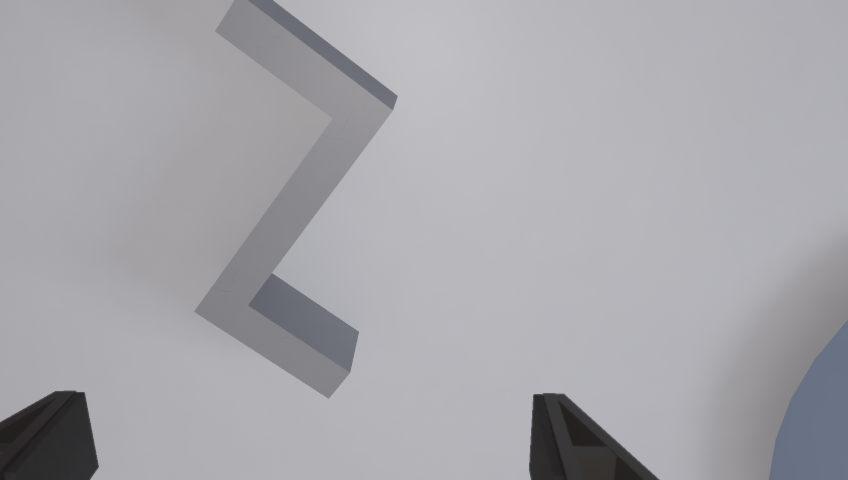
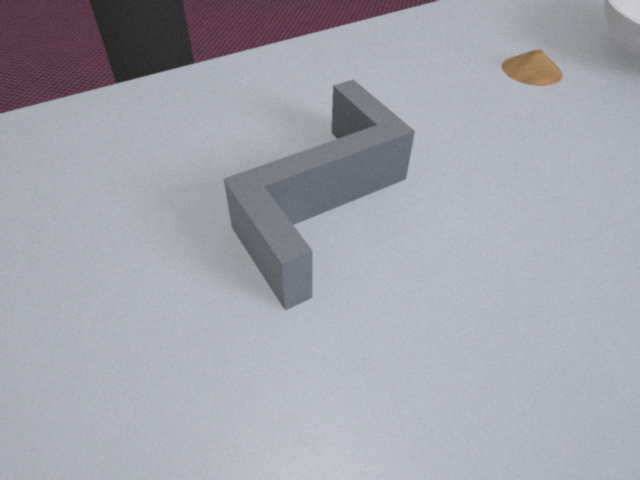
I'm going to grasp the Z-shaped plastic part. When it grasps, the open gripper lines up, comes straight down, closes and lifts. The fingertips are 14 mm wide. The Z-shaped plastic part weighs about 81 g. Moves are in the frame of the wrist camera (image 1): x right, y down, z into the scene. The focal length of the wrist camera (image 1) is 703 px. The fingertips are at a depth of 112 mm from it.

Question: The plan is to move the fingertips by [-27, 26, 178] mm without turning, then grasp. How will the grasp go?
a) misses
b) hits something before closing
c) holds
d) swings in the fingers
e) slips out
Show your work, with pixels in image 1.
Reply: Open fingertips: [229, 375] and [399, 376]
Their height above the table: 9 mm
Way in: clear.
The fingers overlap it by 24 mm from their tips.
They meet a corner or a slope.
That's too steep for friction to hold.
Answer: e
